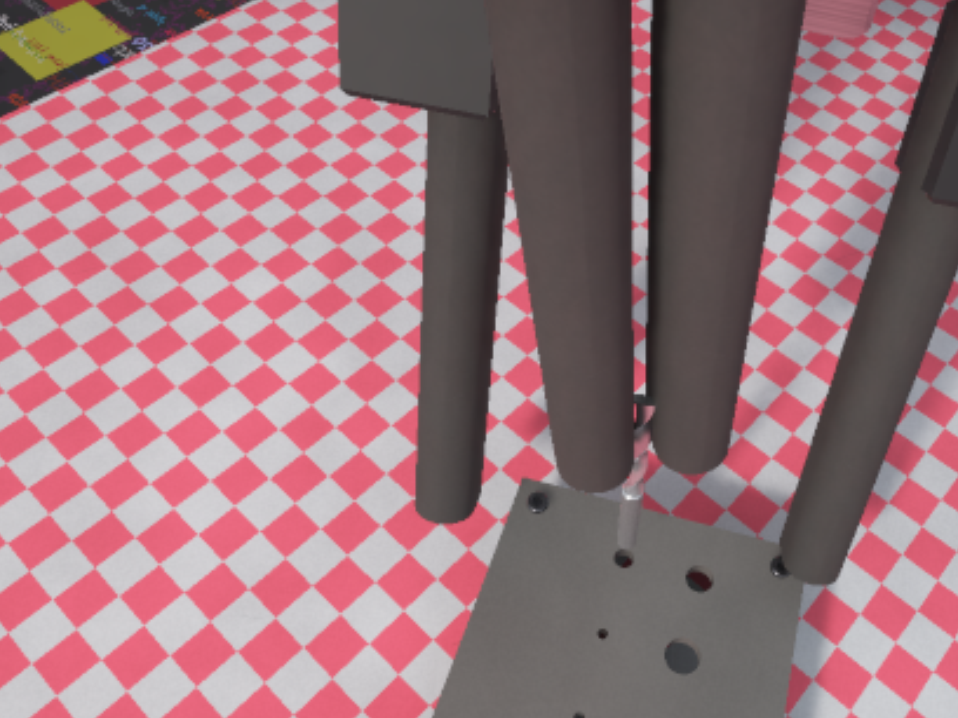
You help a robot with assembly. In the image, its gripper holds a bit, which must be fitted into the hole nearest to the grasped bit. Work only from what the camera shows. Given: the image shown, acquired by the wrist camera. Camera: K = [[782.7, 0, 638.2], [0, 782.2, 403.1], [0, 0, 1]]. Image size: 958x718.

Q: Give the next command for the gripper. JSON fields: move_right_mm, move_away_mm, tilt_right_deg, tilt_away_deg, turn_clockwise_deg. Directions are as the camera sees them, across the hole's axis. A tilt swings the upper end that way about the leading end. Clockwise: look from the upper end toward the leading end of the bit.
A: {"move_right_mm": -0.1, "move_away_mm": -0.1, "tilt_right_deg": 0, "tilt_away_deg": 0, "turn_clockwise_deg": 0}
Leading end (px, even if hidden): [626, 541]
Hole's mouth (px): [624, 558]
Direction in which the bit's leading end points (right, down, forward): [-0.06, 0.53, 0.85]
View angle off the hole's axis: 21°
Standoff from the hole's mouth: 9.7 mm
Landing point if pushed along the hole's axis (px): [624, 557]
